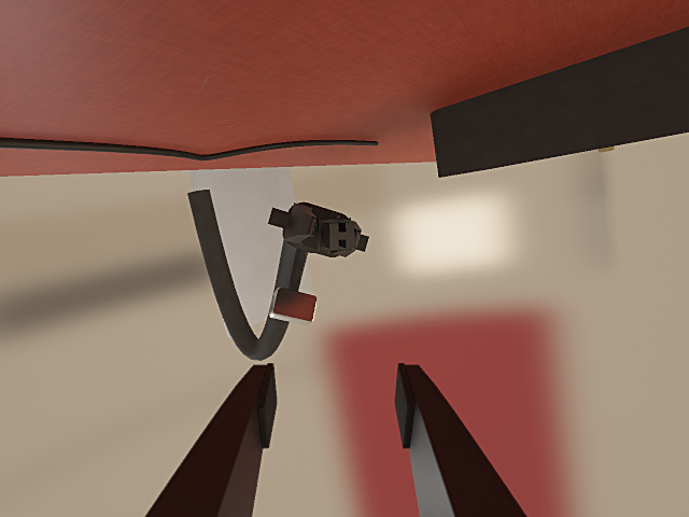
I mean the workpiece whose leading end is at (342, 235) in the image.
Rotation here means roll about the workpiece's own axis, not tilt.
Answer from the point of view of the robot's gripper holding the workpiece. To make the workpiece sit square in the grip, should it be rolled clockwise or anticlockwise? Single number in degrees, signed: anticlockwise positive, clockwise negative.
18
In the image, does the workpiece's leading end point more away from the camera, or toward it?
Toward
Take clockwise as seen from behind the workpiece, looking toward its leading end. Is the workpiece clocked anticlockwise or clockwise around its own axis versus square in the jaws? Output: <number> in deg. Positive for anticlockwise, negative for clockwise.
-18
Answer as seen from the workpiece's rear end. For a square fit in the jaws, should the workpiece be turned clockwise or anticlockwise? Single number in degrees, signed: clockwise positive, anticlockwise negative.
-18
